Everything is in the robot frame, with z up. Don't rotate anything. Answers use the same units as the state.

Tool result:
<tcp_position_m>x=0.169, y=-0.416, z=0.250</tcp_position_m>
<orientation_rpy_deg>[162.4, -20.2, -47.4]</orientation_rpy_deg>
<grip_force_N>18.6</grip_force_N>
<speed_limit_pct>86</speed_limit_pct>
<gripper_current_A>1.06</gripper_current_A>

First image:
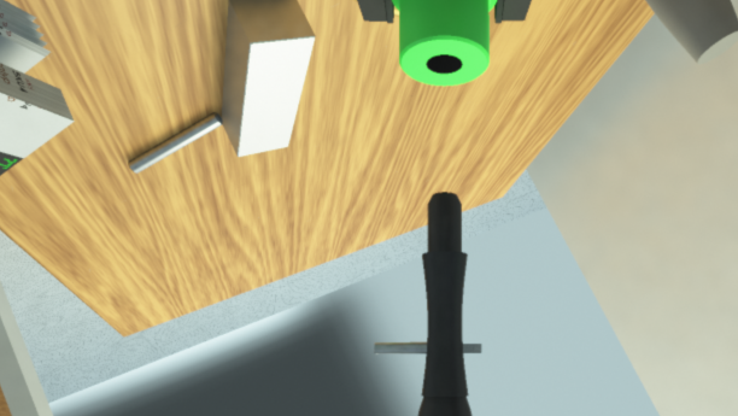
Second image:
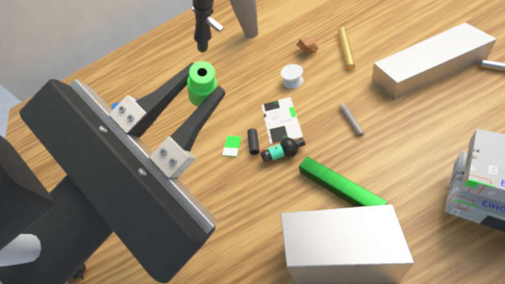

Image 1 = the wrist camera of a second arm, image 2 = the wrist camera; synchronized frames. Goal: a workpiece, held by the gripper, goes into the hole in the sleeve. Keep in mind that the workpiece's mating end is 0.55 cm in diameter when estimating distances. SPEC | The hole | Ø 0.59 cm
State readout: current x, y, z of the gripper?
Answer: x=0.169, y=-0.416, z=0.250
